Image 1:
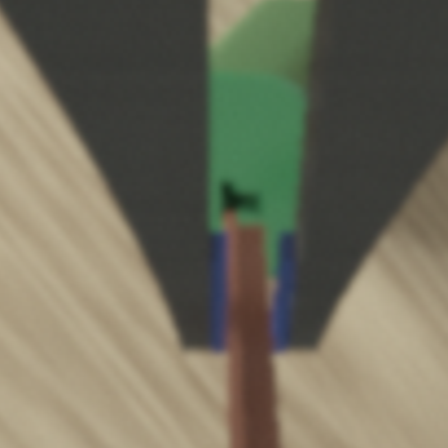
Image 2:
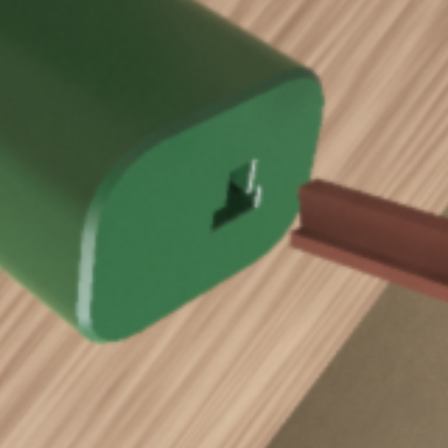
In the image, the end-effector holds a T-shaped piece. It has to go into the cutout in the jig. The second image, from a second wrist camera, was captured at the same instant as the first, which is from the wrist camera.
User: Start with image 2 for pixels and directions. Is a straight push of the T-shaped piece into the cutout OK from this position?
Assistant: No. Tilt the T-shaped piece's rear end 12° toward the bottom of the picture and 12° to the far side, pivoting on its leading end. Roll it 2° counterclockwise, as seen from its rear end. Move the T-shaped piece 3.0 mm toward the bottom of the picture and 1.8 mm to the far side. Then guide it straight in.

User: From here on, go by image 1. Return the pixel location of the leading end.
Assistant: (244, 230)

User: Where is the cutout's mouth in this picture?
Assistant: (241, 203)

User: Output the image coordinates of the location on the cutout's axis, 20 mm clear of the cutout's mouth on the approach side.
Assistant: (209, 248)

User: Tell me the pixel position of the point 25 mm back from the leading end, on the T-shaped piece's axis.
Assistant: (247, 294)

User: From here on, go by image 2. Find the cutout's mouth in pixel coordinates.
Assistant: (238, 193)

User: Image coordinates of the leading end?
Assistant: (306, 208)

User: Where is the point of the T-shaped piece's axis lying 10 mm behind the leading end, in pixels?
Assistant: (372, 230)

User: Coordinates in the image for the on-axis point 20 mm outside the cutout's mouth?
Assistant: (362, 277)

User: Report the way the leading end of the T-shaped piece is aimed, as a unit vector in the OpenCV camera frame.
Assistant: [-0.77, -0.24, 0.59]

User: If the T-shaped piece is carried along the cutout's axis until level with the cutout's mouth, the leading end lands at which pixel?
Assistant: (246, 168)

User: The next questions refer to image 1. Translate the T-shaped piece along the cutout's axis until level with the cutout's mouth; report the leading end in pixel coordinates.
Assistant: (258, 208)
